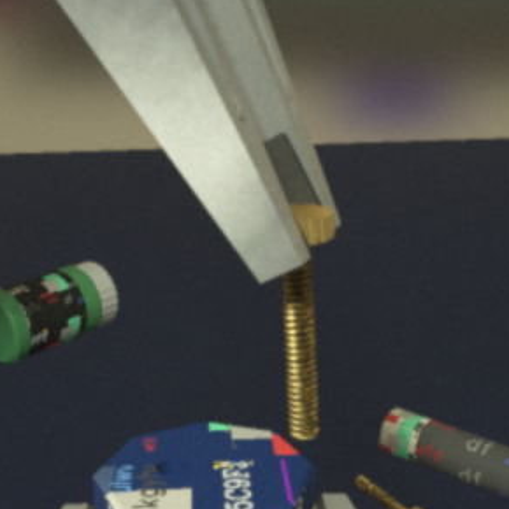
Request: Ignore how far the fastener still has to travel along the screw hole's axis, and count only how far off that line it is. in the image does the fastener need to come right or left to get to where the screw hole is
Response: left

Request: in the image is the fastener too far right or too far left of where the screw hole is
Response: too far right

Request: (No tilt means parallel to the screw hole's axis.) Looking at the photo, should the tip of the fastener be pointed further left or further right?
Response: It should be pointed further left.

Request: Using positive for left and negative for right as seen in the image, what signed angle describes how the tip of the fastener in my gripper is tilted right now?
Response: -2°
